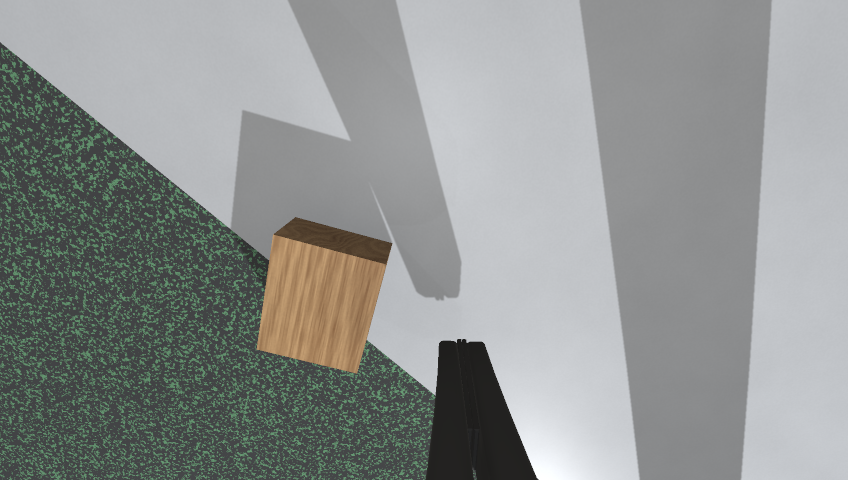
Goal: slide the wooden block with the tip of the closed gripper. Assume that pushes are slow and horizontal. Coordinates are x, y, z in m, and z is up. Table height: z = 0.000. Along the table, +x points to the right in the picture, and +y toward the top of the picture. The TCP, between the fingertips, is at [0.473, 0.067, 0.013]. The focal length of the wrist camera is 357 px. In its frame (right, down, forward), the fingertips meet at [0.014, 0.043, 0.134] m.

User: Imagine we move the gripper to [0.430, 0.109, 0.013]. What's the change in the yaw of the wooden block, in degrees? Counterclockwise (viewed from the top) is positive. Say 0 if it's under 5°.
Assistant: 42

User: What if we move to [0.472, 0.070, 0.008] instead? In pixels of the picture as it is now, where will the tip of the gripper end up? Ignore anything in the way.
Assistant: [458, 340]

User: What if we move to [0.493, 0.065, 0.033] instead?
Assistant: [527, 400]

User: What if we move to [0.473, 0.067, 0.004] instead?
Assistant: [459, 340]
